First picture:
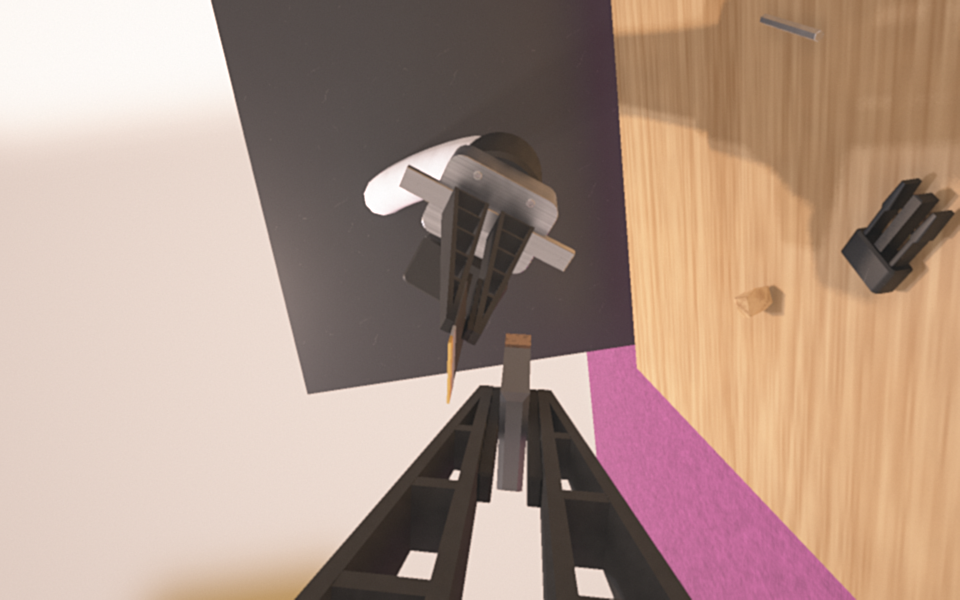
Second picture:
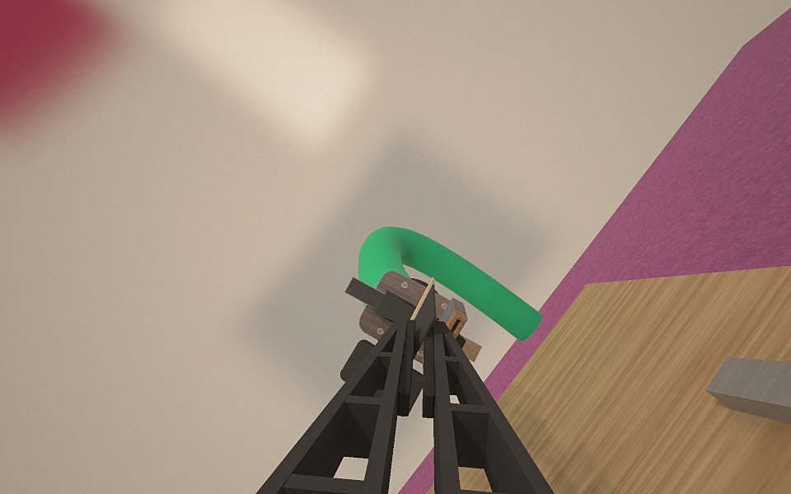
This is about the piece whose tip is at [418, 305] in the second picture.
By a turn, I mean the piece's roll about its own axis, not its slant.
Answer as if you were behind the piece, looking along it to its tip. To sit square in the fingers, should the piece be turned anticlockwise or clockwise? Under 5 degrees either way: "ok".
anticlockwise

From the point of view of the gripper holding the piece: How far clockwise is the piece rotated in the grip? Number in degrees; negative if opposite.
24

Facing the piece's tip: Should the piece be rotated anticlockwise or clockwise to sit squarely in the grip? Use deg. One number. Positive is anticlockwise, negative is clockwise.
-24

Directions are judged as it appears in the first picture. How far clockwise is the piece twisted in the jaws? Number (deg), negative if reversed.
-24
